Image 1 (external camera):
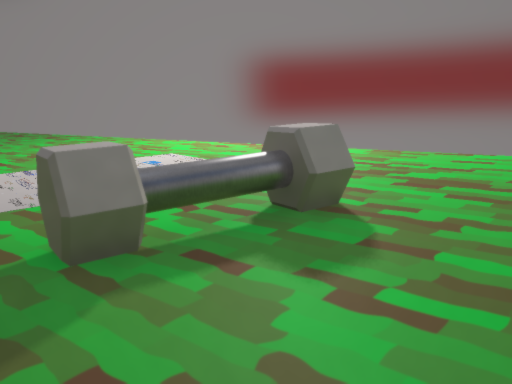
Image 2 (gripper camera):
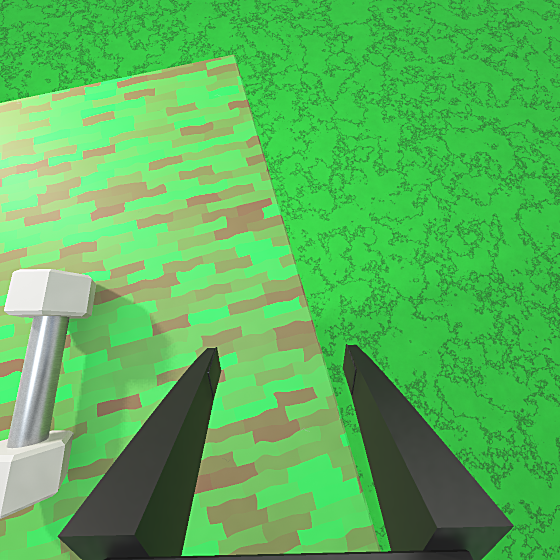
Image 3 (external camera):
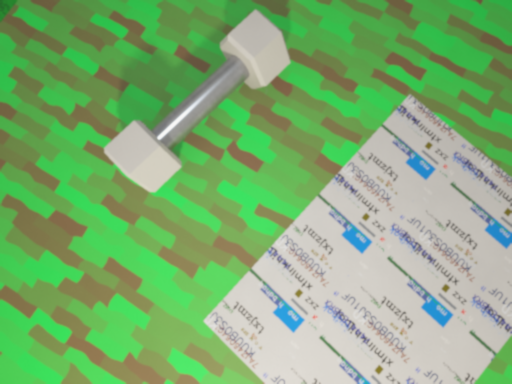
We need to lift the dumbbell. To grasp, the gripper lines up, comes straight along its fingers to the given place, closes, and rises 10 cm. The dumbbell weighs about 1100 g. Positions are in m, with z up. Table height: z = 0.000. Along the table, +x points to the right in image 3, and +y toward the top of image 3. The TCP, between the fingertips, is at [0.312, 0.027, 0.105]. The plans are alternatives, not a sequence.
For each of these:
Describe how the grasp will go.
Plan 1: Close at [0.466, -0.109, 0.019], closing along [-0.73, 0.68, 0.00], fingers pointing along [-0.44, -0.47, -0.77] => It's held firmly, and lifts cleanly.
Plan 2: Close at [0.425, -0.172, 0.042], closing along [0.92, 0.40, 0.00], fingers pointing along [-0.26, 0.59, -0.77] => It slips out as the fingers close.
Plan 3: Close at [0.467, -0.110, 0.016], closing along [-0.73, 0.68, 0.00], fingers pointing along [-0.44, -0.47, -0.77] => It's held firmly, and lifts cleanly.
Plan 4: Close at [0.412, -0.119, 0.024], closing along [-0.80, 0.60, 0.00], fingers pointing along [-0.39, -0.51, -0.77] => A finger hits the dumbbell on the way in.
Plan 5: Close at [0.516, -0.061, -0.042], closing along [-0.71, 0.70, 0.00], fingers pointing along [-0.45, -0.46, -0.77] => A finger hits the table on the way in.
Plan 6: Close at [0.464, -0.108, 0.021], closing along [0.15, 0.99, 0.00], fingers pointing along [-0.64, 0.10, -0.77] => A finger hits the dumbbell on the way in.
